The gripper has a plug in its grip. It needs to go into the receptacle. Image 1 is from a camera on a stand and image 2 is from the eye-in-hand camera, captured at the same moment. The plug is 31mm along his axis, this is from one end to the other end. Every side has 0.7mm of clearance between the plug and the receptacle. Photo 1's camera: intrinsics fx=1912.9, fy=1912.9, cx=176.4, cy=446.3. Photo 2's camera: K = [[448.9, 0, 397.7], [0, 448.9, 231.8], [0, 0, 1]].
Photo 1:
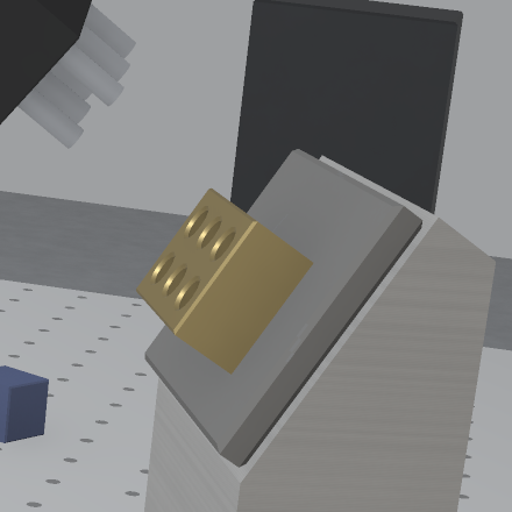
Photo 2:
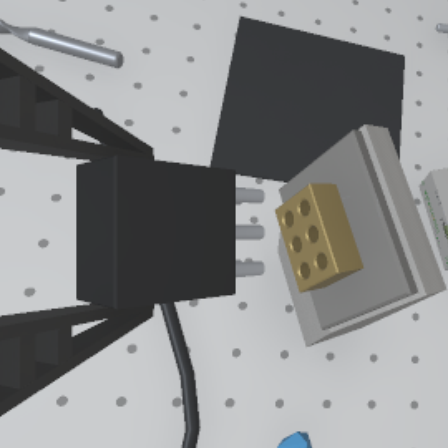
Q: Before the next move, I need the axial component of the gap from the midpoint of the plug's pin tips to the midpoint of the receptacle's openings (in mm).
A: 23.2
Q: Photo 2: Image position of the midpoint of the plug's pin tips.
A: [249, 232]
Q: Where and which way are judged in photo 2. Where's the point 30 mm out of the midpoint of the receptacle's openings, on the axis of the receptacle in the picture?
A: [200, 249]
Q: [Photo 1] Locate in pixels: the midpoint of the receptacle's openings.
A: [191, 256]
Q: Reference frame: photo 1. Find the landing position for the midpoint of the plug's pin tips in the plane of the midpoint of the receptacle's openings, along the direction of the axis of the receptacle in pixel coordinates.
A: [237, 194]
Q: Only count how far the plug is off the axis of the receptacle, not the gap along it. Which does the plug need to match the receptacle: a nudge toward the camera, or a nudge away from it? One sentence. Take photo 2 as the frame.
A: It needs a nudge away from the camera.
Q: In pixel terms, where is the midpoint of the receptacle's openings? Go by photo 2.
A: [303, 239]
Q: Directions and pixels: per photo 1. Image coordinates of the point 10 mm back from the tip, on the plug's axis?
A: [44, 44]
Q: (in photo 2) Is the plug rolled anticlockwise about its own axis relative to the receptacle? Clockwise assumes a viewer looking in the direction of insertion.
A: no
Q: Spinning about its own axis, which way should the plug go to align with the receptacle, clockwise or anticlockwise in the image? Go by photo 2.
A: It should go anticlockwise.
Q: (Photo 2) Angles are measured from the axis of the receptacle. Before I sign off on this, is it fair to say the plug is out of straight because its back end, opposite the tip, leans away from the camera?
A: No
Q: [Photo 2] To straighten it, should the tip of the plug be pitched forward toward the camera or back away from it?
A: The tip should be pitched forward toward the camera.
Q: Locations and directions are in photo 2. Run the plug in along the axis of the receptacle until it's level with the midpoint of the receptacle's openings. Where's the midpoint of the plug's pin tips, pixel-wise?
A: [326, 226]
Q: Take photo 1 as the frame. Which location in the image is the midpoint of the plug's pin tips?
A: [102, 94]
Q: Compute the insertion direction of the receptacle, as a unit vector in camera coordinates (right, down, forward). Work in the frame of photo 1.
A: [0.78, 0.53, 0.34]
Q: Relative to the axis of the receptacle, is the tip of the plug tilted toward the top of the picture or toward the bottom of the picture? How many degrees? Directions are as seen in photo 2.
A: 4° down
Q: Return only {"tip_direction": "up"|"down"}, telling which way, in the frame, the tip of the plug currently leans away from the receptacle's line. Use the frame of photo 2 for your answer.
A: {"tip_direction": "down"}
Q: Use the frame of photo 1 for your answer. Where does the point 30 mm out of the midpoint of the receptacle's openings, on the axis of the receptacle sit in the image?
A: [14, 129]
